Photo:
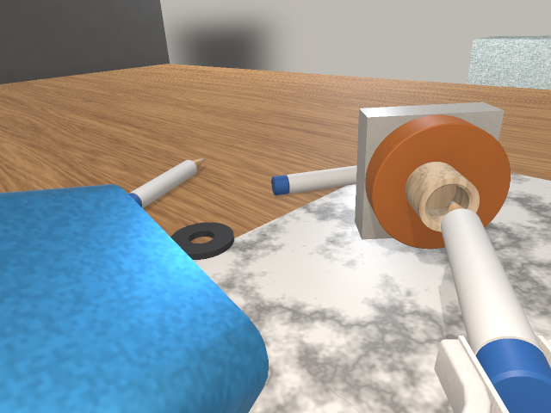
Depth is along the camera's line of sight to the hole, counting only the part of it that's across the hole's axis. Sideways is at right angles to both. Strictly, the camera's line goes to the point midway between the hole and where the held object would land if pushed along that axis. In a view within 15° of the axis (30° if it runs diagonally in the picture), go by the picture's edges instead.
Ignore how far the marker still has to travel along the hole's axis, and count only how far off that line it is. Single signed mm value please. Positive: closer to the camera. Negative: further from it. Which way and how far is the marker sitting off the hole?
3.1
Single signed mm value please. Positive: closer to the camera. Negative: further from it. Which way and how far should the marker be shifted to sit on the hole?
-3.1
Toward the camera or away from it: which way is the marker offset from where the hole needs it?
Toward
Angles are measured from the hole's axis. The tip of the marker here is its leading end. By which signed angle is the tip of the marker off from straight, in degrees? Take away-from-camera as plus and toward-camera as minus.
+13°
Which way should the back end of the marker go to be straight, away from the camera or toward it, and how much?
Away from the camera, 13 degrees.
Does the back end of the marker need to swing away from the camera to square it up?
Yes
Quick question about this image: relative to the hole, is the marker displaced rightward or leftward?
It's displaced rightward.
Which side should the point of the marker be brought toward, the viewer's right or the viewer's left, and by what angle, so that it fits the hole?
The viewer's left, 9°
